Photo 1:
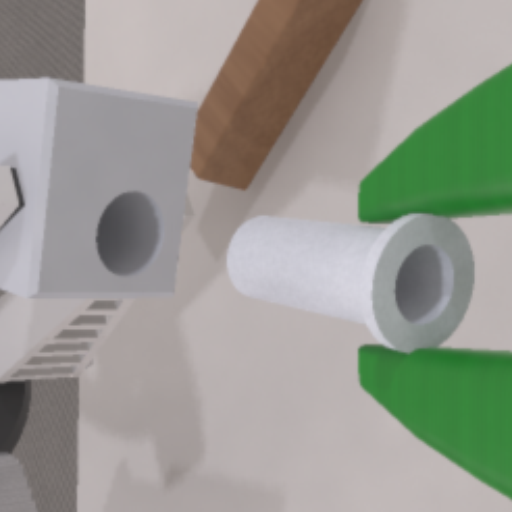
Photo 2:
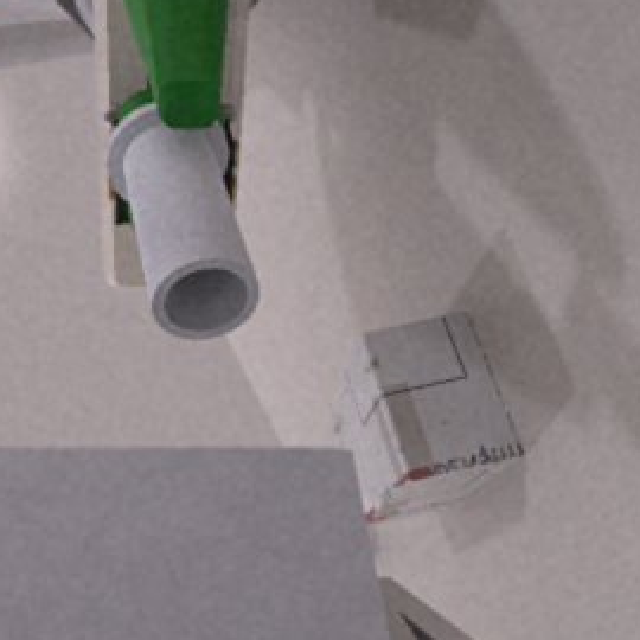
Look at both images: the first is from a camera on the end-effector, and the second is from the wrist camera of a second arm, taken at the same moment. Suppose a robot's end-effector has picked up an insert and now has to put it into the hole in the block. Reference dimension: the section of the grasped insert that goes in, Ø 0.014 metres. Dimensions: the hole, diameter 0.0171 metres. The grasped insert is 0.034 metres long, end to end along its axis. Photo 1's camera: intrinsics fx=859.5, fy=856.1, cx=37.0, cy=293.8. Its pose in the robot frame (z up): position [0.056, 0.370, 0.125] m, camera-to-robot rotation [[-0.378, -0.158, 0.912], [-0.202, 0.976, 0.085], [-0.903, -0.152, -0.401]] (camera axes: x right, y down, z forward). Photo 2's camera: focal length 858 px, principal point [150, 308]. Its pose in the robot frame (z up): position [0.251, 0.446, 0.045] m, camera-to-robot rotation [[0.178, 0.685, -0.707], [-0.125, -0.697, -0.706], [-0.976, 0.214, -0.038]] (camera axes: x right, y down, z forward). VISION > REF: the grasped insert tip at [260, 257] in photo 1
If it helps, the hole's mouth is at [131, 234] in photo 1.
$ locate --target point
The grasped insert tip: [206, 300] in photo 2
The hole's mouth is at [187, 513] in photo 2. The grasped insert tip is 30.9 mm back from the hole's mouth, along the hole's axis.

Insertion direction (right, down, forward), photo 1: [-0.53, -0.18, 0.83]

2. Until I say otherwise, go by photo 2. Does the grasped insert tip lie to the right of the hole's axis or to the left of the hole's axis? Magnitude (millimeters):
3.3 mm right
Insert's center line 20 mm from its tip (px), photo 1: [348, 271]
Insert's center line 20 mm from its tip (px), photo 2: [180, 207]
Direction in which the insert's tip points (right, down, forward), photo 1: [-0.42, -0.15, 0.90]

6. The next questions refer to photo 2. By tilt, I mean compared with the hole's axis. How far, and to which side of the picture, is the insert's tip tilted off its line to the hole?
8° to the right

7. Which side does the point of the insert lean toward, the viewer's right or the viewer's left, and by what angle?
The viewer's right, 8°

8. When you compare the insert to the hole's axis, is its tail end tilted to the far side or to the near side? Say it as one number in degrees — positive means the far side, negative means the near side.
1
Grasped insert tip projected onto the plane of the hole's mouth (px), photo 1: [144, 234]
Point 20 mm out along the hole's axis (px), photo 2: [182, 365]
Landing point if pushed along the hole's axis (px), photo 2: [219, 514]
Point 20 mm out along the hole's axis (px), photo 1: [201, 248]

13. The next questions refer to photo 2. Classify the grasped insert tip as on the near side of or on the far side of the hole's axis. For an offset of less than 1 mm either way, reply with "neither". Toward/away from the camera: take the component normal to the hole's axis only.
neither
